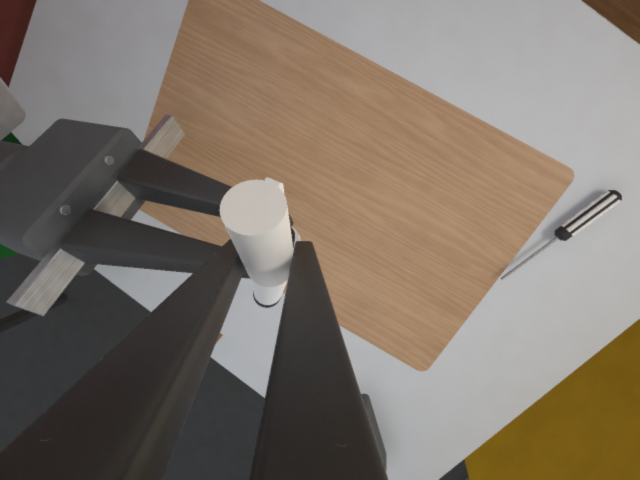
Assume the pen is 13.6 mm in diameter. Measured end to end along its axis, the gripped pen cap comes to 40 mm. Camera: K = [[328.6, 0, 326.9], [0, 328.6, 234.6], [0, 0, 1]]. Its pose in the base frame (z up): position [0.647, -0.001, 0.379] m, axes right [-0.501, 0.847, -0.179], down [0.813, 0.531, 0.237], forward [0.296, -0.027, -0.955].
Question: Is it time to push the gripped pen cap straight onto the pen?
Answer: No. Tilt the gripped pen cap's back end 11.3 deg right and 3.5 deg closer to the camera, pivoting on its leading end. Shift the gripped pen cap 1.2 mm right and 15.9 mm farther from the camera. Then slide it straight on.
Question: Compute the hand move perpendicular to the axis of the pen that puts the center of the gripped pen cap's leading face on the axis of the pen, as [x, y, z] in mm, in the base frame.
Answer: [-11.0, -4.8, -10.5]
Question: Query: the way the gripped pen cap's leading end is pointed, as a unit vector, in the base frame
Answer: [0.66, 0.20, -0.72]
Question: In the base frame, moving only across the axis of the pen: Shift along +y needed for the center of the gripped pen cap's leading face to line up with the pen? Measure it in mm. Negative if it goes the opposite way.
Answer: -4.8
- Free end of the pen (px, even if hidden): (281,230)
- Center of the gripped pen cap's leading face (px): (271,264)
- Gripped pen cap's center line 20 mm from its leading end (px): (263,240)
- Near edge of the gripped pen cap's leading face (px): (265,287)
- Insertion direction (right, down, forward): [-0.22, 0.39, 0.89]
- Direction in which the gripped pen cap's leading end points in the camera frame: [-0.03, 0.48, 0.88]
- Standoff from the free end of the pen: 2.0 mm
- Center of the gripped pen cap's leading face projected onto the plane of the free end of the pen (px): (270,266)
